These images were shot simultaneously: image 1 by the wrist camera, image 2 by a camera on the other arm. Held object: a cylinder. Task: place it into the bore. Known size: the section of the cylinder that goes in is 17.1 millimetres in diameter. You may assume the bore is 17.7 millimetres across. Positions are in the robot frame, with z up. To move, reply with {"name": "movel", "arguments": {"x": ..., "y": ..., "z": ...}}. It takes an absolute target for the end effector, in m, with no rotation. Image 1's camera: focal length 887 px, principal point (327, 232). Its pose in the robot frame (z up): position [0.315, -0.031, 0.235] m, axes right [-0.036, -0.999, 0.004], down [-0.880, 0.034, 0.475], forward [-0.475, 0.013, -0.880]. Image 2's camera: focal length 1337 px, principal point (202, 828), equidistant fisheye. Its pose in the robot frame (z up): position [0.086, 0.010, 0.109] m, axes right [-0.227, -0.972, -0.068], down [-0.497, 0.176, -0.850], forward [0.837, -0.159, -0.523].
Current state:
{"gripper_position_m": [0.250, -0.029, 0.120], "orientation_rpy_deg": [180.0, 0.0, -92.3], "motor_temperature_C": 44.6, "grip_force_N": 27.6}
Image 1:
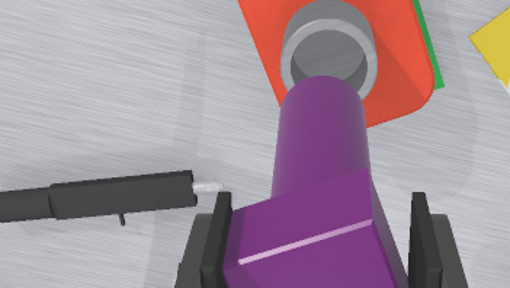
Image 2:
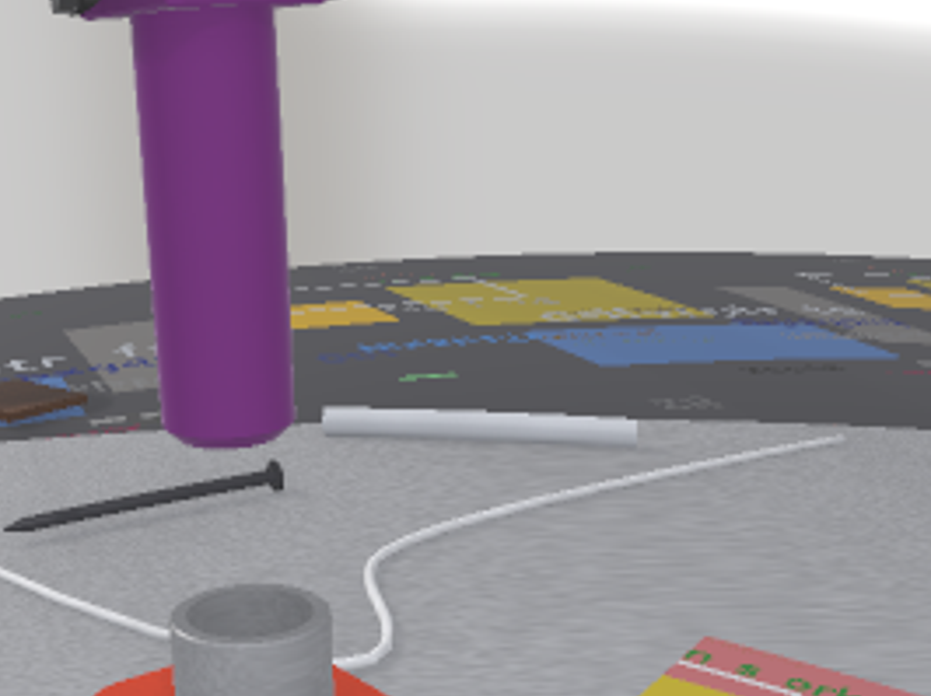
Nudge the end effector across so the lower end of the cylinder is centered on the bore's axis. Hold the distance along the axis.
{"name": "movel", "arguments": {"x": 0.251, "y": -0.031, "z": 0.120}}
